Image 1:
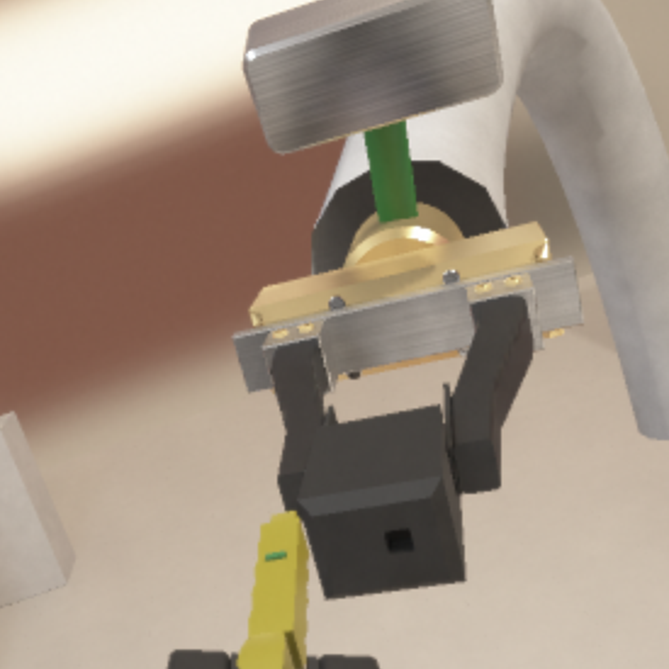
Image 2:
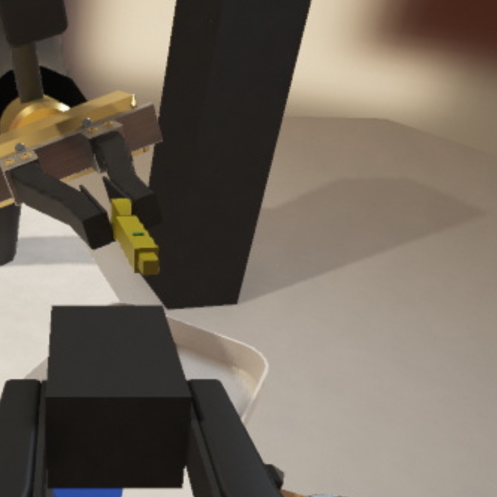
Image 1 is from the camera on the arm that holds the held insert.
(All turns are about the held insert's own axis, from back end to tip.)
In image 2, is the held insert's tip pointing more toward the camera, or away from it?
Toward
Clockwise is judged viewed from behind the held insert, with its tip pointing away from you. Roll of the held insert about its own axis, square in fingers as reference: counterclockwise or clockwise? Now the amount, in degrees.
Counterclockwise, 18°
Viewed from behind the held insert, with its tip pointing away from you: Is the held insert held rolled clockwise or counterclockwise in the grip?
Counterclockwise
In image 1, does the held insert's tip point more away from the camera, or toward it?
Away
